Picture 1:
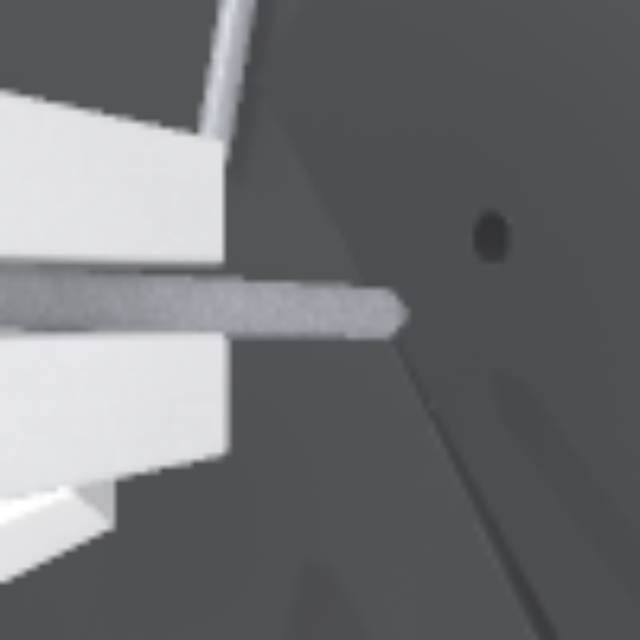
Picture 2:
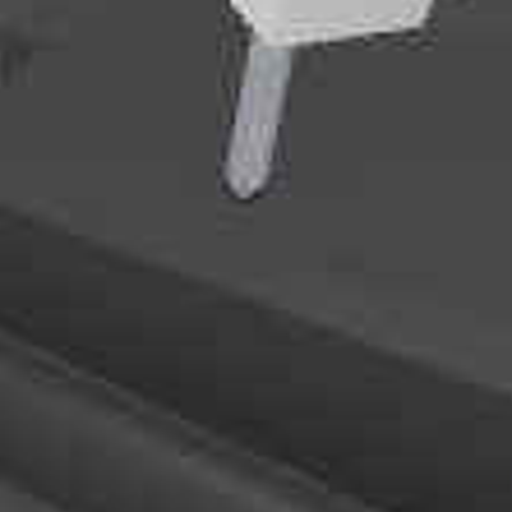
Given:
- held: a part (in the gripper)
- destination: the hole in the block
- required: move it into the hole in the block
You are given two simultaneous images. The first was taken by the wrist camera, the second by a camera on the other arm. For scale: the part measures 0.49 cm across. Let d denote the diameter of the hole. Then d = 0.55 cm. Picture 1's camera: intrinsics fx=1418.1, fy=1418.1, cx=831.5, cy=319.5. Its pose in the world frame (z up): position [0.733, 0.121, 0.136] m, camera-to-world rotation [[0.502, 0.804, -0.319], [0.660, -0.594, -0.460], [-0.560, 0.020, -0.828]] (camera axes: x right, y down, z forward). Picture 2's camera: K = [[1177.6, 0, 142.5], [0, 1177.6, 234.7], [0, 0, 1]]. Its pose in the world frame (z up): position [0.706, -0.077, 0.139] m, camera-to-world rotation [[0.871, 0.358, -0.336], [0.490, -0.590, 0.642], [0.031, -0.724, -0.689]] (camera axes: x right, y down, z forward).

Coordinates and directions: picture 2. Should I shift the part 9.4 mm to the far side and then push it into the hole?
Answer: Not yet. Swing the part's rear end 4° left and 5° to the near side, pivoting on its leading end. Then make that move, and guide it straight in.
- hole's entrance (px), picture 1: (489, 237)
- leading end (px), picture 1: (405, 314)
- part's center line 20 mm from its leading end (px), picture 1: (238, 307)
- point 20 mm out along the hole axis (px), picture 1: (321, 231)
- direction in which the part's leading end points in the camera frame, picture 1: [0.47, 0.03, 0.88]
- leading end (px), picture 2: (242, 196)
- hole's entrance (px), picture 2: (246, 186)
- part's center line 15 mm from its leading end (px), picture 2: (262, 94)
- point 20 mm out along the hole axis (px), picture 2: (261, 64)
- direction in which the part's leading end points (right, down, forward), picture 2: [-0.11, 0.78, 0.62]
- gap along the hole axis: 6.4 mm
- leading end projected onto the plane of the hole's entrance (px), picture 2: (237, 233)
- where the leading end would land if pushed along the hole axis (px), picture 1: (454, 313)

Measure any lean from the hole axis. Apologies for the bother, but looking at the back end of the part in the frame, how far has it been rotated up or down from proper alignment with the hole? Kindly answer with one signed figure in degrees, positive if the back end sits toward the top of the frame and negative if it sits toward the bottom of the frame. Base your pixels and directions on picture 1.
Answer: +3°
